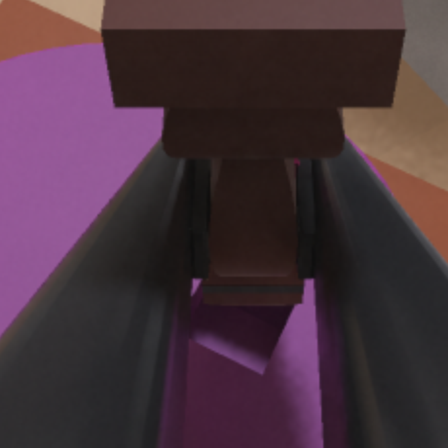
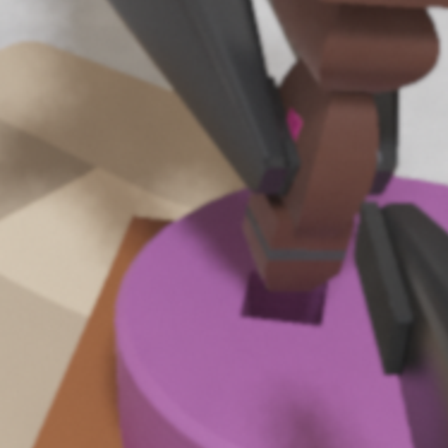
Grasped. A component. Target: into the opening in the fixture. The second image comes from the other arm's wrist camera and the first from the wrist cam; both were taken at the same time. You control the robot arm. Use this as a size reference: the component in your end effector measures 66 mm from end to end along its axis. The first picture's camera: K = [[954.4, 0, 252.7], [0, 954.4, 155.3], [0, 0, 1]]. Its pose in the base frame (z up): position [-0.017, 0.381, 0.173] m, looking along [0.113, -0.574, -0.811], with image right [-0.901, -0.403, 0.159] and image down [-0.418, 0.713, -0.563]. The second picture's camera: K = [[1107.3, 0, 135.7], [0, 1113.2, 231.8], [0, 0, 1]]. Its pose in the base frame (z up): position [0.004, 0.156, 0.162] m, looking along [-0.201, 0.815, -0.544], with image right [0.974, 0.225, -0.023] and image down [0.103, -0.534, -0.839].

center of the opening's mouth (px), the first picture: [238, 312]
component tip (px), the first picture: [253, 281]
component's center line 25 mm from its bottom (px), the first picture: [253, 180]
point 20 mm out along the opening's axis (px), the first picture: [260, 247]
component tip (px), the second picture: [283, 277]
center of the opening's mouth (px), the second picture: [284, 297]
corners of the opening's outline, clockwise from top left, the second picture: [250, 270], [329, 279], [322, 326], [238, 317]
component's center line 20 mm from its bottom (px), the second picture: [309, 179]
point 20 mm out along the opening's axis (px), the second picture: [290, 201]
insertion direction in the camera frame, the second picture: [0.02, 0.84, 0.54]
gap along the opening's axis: 6 mm
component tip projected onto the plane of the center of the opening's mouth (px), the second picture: [281, 305]
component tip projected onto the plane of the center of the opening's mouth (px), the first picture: [246, 300]

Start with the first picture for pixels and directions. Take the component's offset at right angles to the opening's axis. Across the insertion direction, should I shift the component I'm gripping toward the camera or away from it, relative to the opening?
I should shift it toward the camera.

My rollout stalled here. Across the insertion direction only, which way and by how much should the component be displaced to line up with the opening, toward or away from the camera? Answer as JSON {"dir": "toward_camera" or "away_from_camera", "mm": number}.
{"dir": "toward_camera", "mm": 2}

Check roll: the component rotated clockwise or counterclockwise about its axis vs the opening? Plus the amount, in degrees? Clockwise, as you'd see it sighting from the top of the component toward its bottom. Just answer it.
counterclockwise, 24°

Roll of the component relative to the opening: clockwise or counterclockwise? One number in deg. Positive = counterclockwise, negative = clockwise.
24

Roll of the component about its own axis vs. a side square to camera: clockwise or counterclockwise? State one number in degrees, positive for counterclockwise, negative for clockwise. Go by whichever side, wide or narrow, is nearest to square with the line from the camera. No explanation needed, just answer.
0

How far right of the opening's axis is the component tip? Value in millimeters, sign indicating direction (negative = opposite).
1

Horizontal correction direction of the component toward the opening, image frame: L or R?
L

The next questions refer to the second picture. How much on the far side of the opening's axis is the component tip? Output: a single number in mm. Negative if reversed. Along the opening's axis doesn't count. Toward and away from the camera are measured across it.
-2

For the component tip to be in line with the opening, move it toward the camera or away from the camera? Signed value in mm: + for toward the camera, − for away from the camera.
-2
